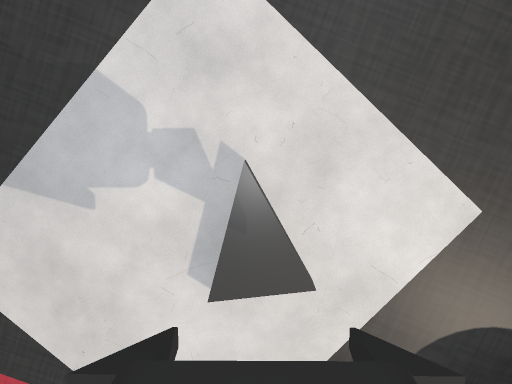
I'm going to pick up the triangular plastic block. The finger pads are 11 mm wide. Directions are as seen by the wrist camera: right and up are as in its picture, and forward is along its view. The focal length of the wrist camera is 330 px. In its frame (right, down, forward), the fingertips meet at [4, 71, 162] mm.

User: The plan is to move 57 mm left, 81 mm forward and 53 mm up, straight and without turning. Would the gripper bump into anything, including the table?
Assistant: Yes.

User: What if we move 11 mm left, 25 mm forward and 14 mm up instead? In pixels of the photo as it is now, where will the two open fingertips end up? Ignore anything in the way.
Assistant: [168, 293] and [316, 293]

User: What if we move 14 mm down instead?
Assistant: [178, 364] and [349, 365]

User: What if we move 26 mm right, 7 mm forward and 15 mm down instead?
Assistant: [232, 360] and [396, 361]
